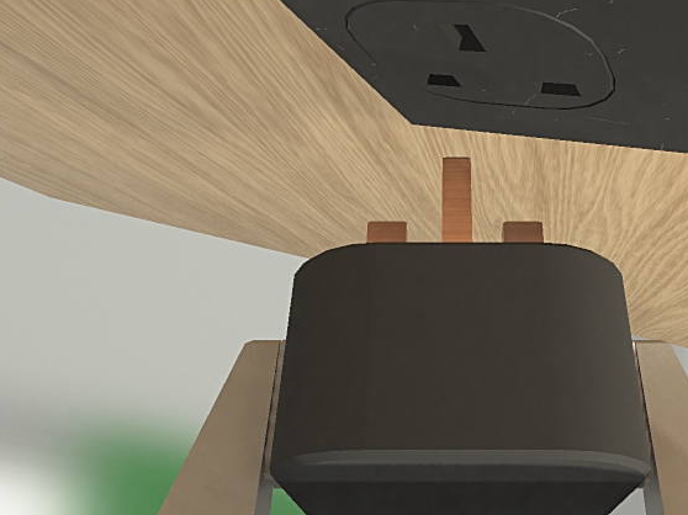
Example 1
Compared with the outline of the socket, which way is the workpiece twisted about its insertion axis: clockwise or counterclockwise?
It's twisted clockwise.

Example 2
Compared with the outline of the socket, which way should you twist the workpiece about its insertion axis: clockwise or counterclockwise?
Twist it counterclockwise.

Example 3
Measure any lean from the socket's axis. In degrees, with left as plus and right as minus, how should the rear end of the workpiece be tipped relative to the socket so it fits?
+12°

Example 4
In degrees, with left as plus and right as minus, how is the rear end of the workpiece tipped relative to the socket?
-12°

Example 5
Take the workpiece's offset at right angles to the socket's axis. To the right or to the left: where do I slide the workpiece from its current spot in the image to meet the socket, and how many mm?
To the left, 1.6 mm

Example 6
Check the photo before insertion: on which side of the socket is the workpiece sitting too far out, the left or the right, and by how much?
The right, 1.6 mm

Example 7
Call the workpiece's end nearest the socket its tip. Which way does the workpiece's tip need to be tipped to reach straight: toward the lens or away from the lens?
Toward the lens, by 19°.

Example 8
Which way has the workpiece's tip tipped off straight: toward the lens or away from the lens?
Away from the lens, by 19°.

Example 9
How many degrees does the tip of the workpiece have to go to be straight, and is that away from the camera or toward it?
19°, toward the camera
